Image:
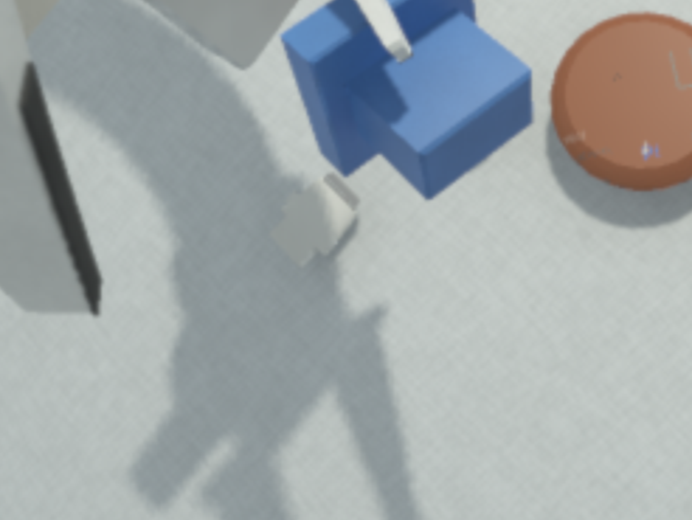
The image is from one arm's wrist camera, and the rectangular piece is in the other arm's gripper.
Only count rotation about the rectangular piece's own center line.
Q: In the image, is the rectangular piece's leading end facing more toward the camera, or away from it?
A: toward
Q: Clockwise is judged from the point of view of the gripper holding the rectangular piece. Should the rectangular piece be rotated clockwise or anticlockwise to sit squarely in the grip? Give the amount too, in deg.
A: clockwise, 19.0°
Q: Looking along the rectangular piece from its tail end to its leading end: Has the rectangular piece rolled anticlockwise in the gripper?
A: yes
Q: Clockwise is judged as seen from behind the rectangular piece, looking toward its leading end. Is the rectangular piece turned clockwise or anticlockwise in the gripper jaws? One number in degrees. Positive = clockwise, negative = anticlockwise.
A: -19.0
